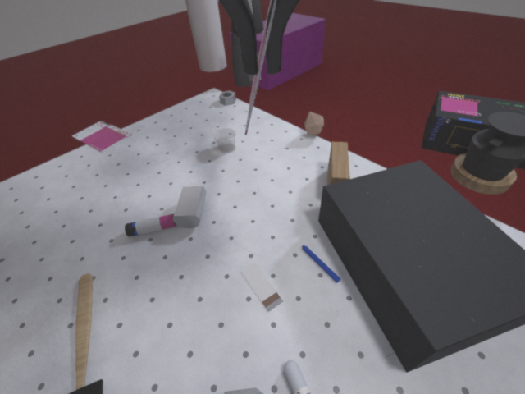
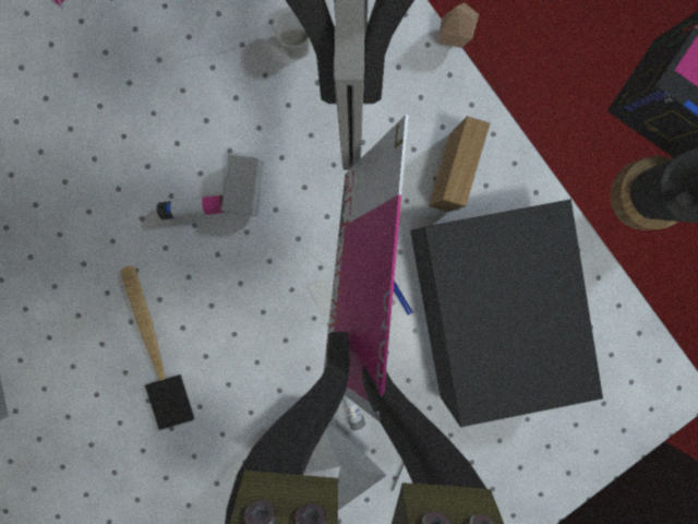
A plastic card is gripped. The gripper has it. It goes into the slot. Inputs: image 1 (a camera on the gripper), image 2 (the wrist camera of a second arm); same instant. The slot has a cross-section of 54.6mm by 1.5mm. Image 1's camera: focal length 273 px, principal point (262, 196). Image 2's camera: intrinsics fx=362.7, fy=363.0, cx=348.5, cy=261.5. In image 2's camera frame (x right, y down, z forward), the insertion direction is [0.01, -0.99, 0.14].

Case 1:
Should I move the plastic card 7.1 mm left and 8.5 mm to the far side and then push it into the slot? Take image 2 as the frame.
No. That move goes the wrong way. Tilt the plastic card's back end 5° right, pivoting on its tip. Turn it 21° counterclockwise, as seen from its back end. Shift the plastic card 7.1 mm left and 8.5 mm to the near side. Then push it straight in.

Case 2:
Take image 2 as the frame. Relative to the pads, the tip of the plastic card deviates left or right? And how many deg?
0°

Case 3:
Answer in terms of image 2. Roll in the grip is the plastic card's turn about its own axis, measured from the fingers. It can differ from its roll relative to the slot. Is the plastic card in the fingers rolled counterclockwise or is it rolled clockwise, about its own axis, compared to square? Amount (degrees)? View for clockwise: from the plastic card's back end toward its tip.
15° clockwise
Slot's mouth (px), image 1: (249, 31)
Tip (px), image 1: (261, 44)
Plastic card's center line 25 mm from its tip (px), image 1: (261, 50)
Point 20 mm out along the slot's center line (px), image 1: (250, 34)
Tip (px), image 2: (370, 149)
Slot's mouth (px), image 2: (350, 135)
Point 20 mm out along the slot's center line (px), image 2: (350, 192)
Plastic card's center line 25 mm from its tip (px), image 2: (363, 216)
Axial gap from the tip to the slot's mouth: 1.0 mm
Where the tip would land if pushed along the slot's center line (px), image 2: (370, 146)
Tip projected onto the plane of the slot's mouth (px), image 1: (261, 44)

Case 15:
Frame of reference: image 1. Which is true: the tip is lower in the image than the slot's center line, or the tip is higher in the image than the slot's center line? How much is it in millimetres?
7.5 mm lower

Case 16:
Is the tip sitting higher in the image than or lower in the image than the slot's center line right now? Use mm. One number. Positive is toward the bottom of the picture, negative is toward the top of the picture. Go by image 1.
7.5

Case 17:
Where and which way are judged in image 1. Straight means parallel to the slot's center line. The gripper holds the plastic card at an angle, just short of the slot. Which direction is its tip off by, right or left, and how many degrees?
Right, 5 degrees

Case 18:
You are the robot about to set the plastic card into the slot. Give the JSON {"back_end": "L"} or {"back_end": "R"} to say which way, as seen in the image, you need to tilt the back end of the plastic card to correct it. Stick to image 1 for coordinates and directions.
{"back_end": "R"}
